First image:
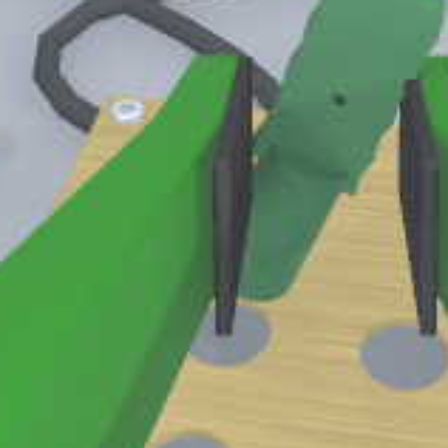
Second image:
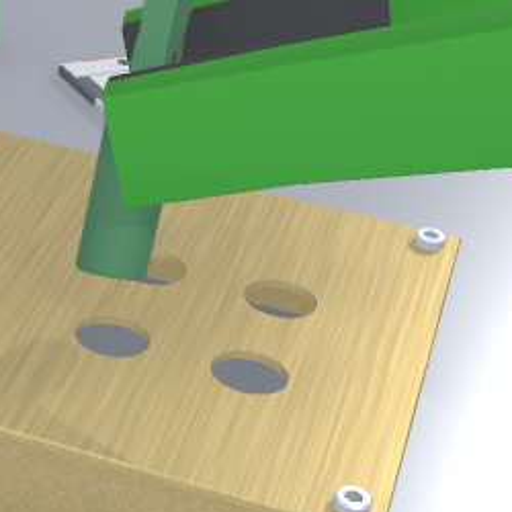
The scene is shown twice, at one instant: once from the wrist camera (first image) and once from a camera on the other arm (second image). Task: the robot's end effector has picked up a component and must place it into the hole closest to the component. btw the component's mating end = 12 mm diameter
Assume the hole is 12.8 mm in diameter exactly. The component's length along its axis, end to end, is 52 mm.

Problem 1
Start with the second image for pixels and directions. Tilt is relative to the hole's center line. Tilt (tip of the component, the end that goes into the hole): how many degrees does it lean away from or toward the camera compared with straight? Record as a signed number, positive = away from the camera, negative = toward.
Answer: -21°
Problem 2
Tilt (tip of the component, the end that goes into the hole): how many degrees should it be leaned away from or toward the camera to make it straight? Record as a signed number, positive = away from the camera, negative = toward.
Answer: 21°
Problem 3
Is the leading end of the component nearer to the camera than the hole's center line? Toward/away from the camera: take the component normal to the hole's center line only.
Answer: no
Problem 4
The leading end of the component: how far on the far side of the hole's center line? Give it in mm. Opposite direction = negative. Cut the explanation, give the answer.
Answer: 4
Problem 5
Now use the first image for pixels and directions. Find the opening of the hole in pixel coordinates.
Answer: [227, 330]
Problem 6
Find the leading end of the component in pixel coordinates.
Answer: [252, 269]
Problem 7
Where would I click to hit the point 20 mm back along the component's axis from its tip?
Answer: [301, 170]
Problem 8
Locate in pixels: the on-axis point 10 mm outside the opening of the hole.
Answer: [224, 281]
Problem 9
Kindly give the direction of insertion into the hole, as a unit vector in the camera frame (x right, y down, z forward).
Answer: [0.00, 0.85, 0.53]
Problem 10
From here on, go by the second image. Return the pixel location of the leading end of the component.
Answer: [110, 272]
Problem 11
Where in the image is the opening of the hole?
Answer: [112, 336]
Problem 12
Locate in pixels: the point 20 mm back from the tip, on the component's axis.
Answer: [136, 150]
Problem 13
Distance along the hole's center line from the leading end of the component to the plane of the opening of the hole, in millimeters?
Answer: 10 mm
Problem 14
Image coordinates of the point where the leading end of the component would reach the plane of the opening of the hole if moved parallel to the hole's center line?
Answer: [100, 321]
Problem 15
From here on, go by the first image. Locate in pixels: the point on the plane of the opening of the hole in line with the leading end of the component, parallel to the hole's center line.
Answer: [254, 317]
